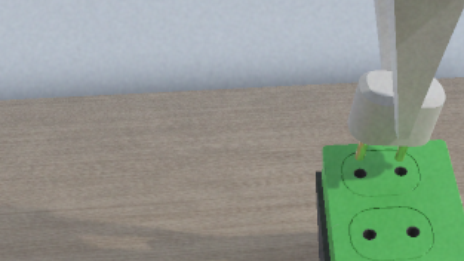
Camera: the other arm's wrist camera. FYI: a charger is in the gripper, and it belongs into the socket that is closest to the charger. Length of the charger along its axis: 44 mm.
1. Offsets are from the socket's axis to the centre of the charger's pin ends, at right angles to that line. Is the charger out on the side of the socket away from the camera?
Yes
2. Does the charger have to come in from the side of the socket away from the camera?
Yes
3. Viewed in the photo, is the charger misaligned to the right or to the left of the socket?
Left
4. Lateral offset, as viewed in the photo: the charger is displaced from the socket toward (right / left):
Left
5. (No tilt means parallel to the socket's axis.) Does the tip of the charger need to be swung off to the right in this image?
Yes.
